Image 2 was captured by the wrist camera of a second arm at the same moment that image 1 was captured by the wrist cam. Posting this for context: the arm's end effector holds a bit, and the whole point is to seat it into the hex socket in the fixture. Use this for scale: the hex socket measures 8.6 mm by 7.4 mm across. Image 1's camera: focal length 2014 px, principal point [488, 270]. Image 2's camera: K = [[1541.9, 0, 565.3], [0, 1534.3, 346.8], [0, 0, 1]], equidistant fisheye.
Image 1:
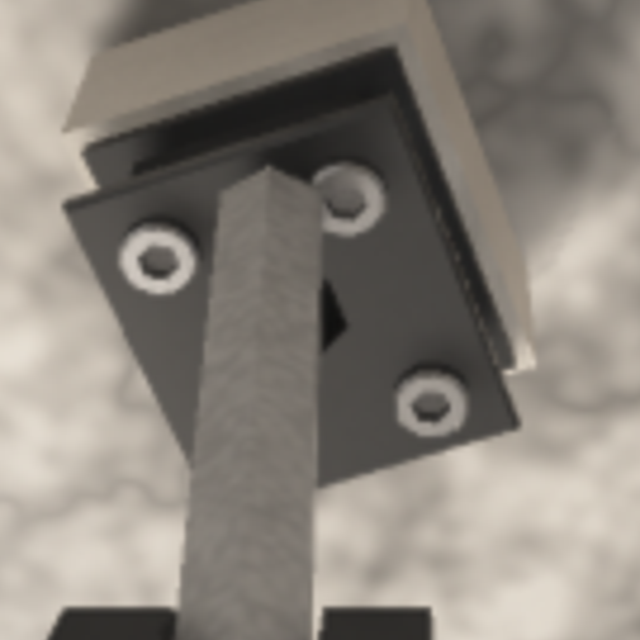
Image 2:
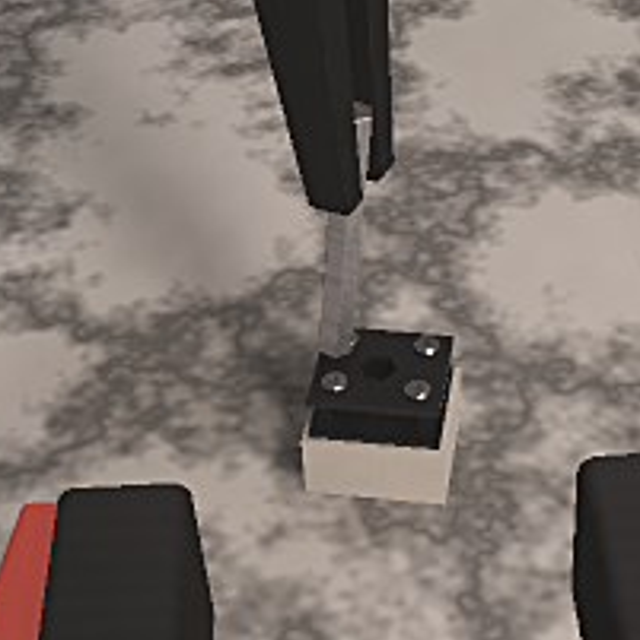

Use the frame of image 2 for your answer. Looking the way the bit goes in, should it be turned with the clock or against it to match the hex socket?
Against it

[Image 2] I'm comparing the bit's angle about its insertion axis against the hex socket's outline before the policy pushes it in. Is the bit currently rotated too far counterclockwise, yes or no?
No.

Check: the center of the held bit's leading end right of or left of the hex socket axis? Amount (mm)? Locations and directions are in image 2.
9 mm left

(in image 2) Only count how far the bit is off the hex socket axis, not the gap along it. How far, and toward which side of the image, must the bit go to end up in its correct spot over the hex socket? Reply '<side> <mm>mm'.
right 9mm

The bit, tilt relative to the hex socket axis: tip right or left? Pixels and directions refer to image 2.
Left

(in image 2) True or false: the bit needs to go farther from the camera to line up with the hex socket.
False

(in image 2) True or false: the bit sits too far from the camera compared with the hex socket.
True

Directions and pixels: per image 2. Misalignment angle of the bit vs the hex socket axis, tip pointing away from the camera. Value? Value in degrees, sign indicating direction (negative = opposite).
1
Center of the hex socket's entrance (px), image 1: [292, 317]
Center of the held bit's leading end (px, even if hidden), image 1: [272, 212]
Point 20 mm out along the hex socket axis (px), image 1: [274, 467]
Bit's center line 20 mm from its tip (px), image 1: [261, 380]
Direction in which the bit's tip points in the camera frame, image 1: [-0.06, -0.55, 0.83]
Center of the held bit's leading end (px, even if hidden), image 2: [335, 347]
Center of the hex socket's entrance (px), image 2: [377, 367]
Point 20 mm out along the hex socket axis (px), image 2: [375, 298]
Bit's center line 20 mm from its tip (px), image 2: [340, 278]
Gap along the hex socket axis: 3 mm
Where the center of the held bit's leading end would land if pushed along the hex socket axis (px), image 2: [335, 356]
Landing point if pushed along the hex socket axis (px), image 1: [274, 195]
